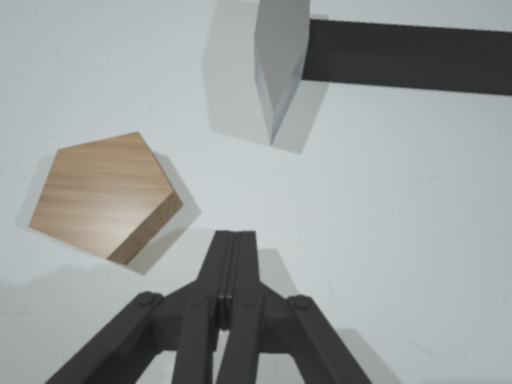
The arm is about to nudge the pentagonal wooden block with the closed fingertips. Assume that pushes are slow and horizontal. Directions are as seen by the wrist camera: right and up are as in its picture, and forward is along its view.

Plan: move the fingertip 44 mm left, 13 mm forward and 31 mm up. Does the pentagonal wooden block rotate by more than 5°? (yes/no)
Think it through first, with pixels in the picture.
The push goes from [236, 245] to [148, 177].
In the picture, it goes mostly left.
The center of mass is at [112, 195].
The push's line passes above the center of mass.
Pushing left, above the center of mass, turns it counterclockwise.
Answer: yes

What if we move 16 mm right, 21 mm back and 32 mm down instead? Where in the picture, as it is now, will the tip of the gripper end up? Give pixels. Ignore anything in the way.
[276, 346]

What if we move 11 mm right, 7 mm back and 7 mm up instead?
[261, 231]
